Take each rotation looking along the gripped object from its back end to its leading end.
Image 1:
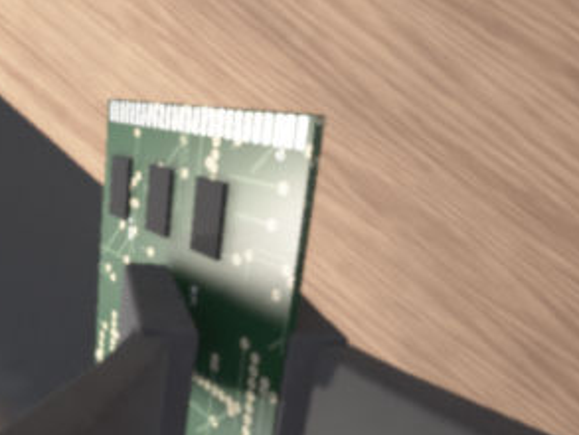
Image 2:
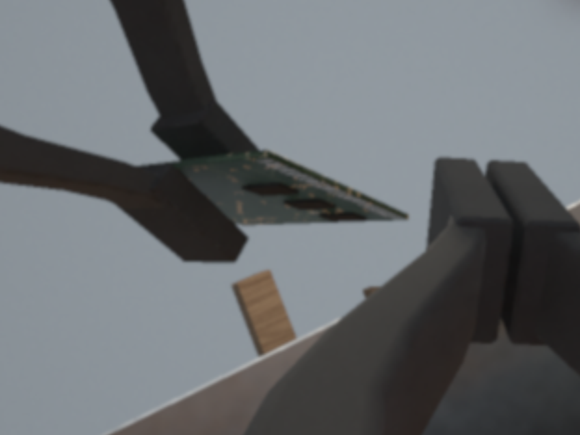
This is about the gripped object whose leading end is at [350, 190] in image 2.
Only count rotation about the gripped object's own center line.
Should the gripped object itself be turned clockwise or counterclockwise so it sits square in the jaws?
counterclockwise
